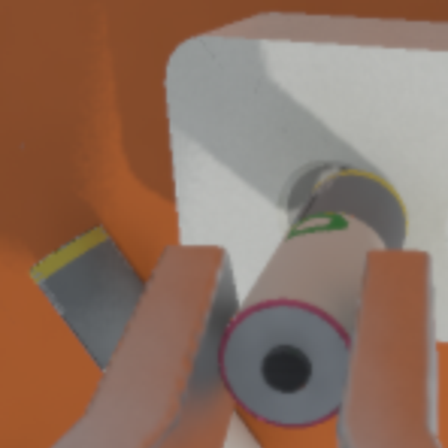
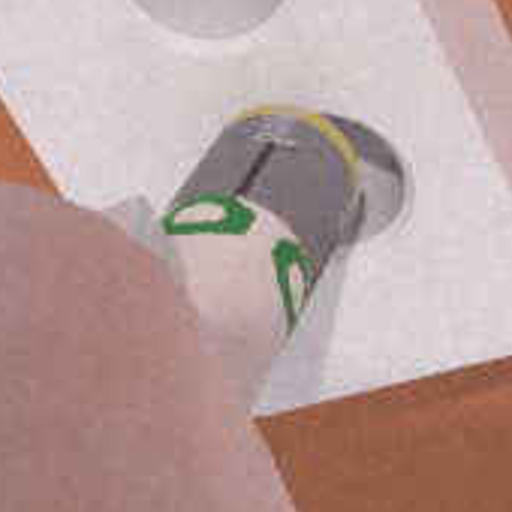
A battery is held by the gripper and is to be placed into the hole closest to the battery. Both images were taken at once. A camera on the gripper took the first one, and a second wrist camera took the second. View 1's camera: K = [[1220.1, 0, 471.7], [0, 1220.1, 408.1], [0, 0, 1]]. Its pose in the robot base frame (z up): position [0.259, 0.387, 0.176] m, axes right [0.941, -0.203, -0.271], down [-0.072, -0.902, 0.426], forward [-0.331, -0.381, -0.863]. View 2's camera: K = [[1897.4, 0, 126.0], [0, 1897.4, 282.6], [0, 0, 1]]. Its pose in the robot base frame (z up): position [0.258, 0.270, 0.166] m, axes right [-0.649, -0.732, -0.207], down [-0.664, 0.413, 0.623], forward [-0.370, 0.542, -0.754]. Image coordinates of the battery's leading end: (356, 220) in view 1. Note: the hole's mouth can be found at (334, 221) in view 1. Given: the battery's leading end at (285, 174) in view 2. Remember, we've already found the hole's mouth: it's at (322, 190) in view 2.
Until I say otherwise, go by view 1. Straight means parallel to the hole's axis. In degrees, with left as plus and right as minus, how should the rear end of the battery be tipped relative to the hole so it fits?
+12.7°

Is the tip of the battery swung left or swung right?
It's swung left.

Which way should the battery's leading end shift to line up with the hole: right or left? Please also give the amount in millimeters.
Left, 4.4 mm

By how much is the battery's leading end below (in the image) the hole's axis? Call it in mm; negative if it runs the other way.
-1.3
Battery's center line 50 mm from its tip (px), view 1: (287, 366)
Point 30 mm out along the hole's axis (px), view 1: (241, 294)
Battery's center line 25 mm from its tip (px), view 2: (210, 298)
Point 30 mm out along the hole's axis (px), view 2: (274, 404)
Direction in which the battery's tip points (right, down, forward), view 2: [0.32, -0.45, 0.84]
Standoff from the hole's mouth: 2.6 mm
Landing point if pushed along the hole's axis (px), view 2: (289, 158)
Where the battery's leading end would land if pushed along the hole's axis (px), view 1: (363, 214)

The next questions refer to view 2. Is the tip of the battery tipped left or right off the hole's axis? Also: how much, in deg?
Right, 8.0°
